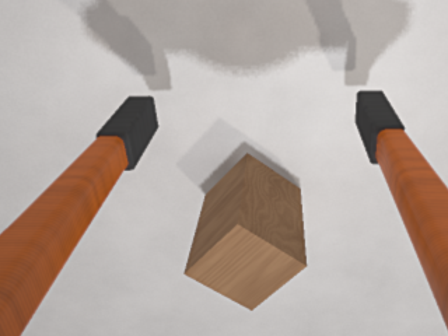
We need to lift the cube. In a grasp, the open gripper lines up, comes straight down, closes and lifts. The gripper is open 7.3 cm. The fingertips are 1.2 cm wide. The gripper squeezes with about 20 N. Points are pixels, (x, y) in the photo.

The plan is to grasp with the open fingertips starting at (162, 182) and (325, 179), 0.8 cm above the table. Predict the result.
It slips out as the fingers close.
